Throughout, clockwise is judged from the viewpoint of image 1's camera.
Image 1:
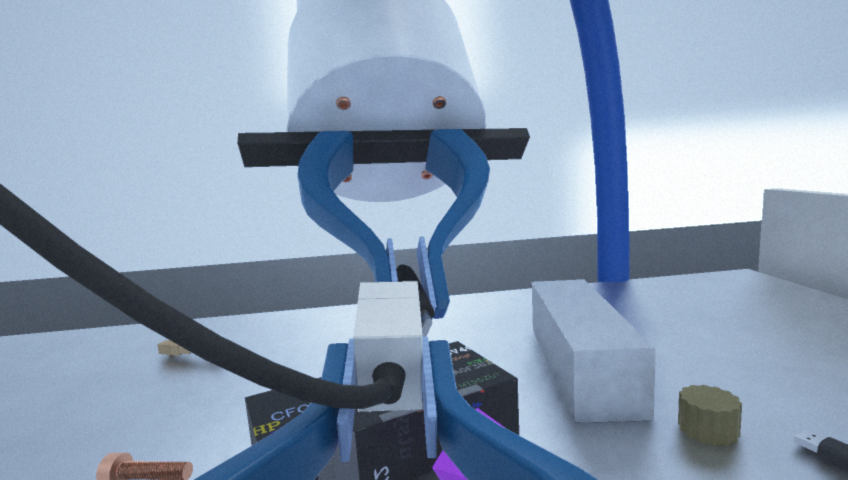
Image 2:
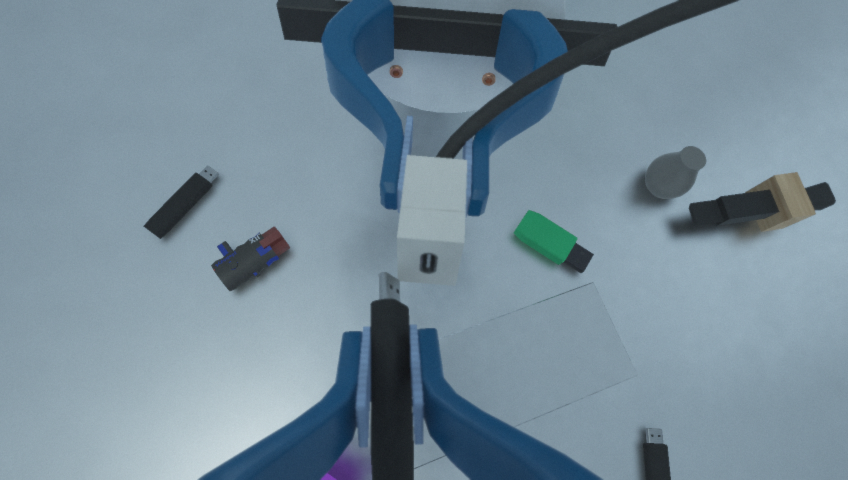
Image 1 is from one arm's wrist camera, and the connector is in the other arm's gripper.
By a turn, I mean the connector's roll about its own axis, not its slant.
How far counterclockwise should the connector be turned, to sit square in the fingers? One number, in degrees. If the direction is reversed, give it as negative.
+25
